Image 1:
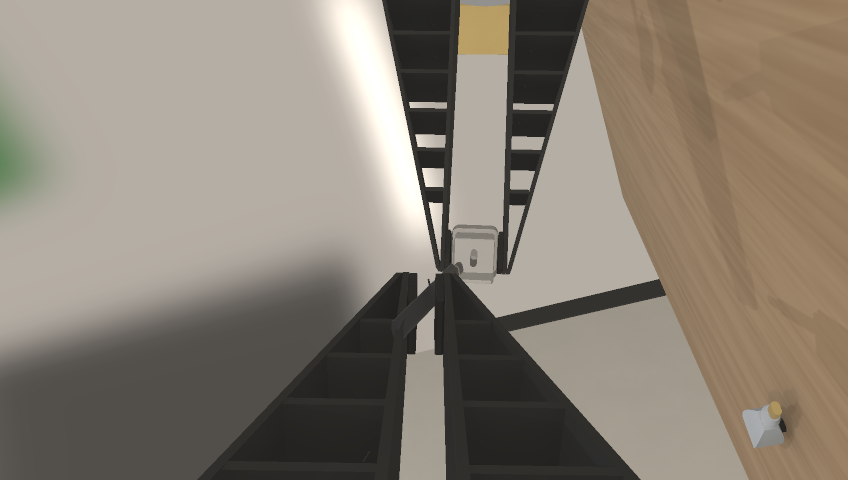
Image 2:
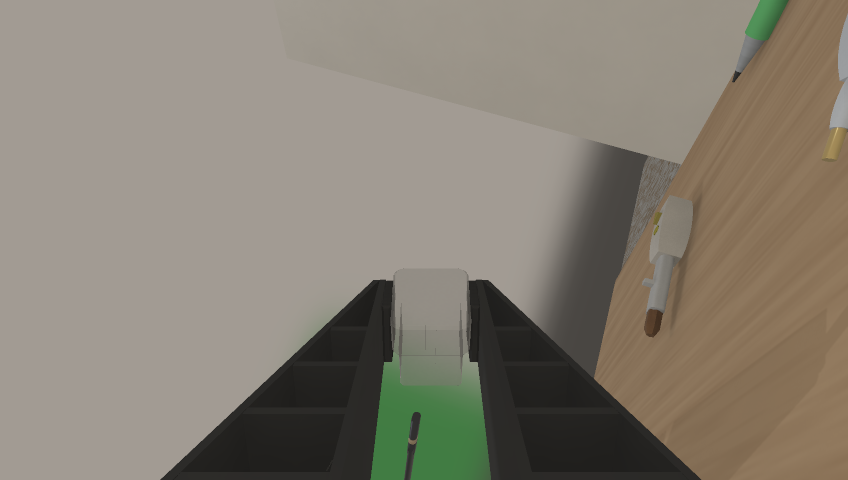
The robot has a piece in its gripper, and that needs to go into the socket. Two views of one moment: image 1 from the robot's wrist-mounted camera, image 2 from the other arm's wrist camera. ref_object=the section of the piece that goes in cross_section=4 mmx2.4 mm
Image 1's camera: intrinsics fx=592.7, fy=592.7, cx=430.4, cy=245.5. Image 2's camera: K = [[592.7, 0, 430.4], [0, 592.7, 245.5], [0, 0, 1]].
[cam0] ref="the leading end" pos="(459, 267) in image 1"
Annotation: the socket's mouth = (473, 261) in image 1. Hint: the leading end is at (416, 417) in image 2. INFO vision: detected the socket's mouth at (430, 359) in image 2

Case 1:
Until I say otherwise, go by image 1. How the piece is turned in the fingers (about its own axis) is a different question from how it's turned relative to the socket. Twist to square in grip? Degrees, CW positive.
+13°
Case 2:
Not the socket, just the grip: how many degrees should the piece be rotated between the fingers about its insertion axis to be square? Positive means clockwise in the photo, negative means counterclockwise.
13°
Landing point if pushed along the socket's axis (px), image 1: (462, 253)
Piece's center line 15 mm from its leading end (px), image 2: (411, 448)
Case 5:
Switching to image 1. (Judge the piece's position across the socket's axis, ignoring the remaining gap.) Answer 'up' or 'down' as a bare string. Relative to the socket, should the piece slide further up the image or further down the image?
down
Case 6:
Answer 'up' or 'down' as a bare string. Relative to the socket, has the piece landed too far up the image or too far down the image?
up
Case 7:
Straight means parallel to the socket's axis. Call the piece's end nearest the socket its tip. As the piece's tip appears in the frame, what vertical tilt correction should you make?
Tip tilted up
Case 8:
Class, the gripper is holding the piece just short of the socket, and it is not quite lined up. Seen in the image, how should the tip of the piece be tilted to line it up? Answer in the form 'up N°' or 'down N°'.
up 5°
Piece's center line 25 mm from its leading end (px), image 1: (447, 280)
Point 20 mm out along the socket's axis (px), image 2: (430, 403)
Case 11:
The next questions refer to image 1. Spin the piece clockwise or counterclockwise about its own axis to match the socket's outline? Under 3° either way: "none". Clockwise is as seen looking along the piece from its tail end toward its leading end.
Clockwise
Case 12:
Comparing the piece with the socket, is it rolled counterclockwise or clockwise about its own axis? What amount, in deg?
14° counterclockwise
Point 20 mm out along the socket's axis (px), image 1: (472, 274)
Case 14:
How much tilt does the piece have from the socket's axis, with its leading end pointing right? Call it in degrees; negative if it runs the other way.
6
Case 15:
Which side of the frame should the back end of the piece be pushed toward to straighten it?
Right
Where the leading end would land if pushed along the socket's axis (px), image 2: (414, 368)
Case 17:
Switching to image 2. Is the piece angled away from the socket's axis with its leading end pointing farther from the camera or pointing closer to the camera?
Farther
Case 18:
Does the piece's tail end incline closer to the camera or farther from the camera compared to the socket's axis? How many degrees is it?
4° closer
